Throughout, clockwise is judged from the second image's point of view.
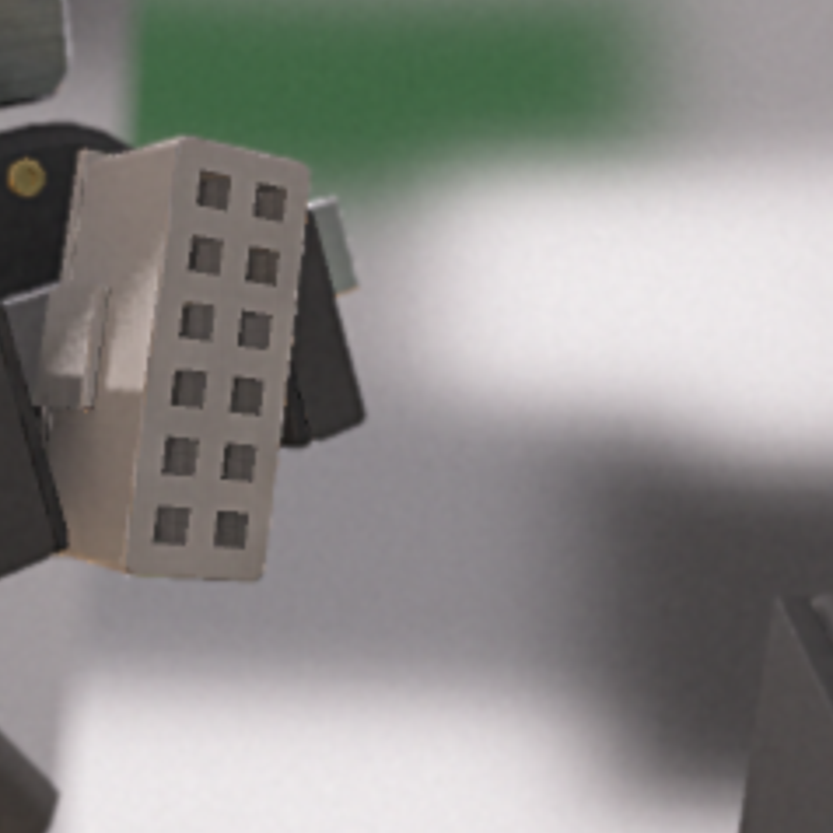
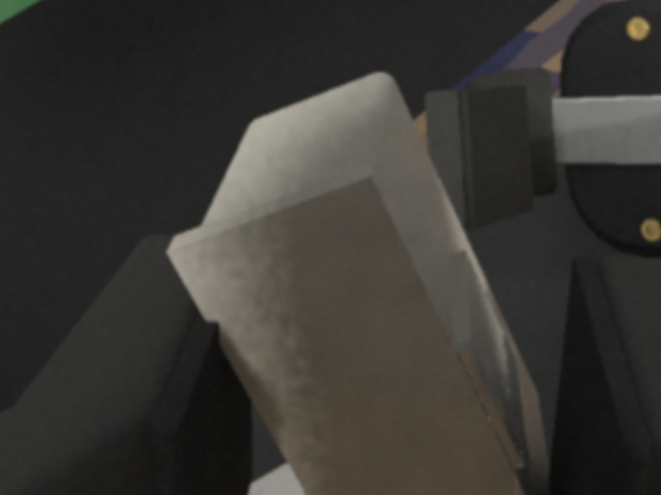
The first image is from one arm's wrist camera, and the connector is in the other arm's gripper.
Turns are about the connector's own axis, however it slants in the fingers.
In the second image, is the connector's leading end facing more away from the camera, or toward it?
Away
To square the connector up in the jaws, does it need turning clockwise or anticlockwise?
Clockwise
